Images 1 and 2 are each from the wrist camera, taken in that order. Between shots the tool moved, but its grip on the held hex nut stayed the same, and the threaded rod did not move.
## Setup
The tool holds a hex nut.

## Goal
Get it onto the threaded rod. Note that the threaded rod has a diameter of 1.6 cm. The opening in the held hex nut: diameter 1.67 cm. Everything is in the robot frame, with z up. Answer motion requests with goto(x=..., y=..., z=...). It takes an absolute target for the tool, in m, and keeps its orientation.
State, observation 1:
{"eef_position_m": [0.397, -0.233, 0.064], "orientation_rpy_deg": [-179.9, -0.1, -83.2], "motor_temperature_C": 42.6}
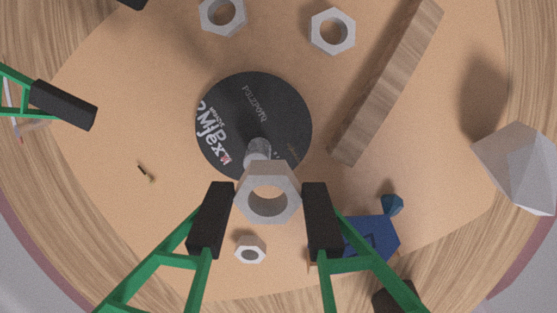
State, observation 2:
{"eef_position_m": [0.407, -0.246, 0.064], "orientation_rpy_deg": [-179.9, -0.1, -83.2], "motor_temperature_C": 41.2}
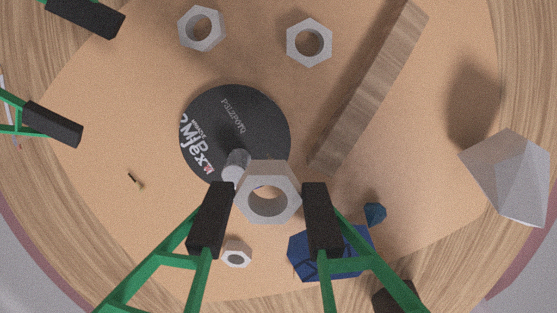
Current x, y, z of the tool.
[0.407, -0.246, 0.064]
